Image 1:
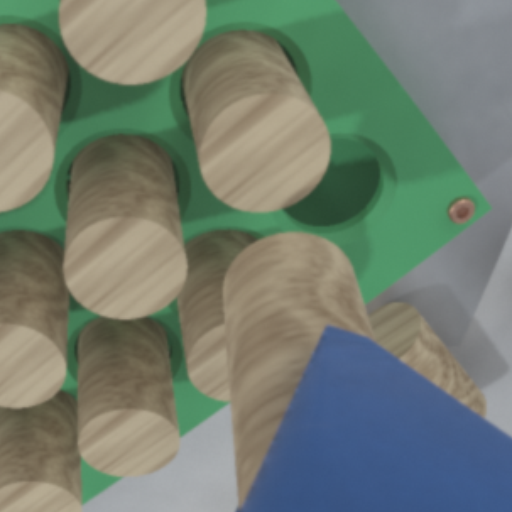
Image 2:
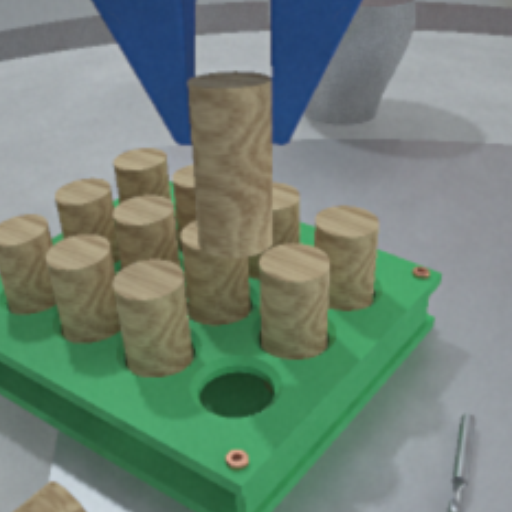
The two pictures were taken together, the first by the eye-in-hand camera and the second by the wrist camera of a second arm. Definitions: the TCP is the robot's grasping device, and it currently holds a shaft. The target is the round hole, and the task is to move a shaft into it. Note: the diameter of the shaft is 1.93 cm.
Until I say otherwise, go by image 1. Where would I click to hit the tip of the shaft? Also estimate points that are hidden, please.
[289, 289]
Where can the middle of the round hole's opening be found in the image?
[334, 192]
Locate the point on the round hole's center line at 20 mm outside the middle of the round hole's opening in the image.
[364, 250]
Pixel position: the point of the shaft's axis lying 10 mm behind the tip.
[297, 332]
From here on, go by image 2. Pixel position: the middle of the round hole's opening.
[236, 385]
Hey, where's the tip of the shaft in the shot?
[235, 241]
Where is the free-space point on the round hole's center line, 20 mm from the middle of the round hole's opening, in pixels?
[232, 327]
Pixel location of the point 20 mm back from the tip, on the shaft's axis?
[232, 169]
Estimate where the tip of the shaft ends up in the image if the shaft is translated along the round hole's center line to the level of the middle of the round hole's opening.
[240, 345]
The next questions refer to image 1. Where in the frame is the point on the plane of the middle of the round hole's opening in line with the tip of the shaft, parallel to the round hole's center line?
[250, 174]
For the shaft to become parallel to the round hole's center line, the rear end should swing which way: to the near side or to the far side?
far side
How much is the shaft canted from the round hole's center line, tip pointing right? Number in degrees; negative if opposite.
5
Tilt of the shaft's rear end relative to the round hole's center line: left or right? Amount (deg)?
5 deg left
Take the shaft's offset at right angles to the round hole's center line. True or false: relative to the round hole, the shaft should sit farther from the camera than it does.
True
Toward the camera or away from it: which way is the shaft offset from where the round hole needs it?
Toward
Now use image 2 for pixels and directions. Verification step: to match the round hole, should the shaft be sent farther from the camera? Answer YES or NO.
NO
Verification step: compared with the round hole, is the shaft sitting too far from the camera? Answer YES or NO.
YES
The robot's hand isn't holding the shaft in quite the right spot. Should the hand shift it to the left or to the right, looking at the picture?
It should shift it to the left.
